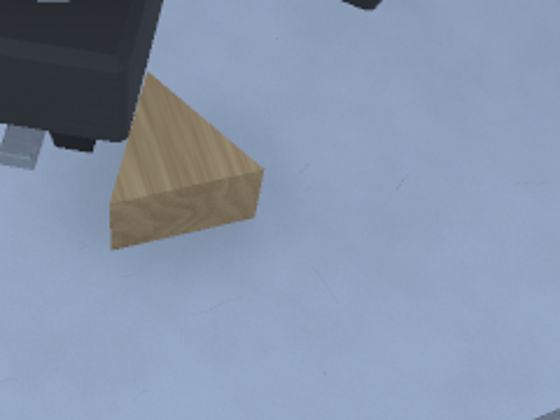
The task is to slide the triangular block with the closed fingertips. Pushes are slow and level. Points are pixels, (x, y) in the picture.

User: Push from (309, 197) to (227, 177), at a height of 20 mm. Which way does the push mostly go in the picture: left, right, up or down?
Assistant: left

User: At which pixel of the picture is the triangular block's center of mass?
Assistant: (171, 171)

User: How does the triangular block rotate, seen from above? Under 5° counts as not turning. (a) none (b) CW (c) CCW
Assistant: a
